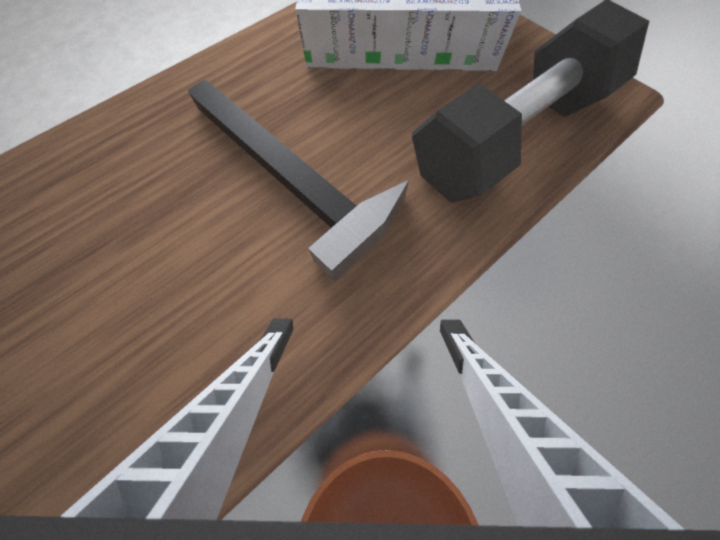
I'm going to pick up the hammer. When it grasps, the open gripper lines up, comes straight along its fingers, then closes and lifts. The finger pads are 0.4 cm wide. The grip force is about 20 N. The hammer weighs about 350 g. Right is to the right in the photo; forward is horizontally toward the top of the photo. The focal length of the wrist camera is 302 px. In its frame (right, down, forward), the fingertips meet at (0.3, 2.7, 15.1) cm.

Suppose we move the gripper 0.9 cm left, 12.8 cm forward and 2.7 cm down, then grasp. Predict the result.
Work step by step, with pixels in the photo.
Open fingertips: (302, 159) and (401, 158)
Their height above the table: 3.3 cm
Way in: clear.
Between the pads: nothing. They close 1.6 cm to the side of it.
Answer: The fingers miss it, and close on air.

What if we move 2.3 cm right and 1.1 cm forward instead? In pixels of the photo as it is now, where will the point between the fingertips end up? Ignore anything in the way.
(411, 303)

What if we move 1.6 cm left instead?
(334, 325)
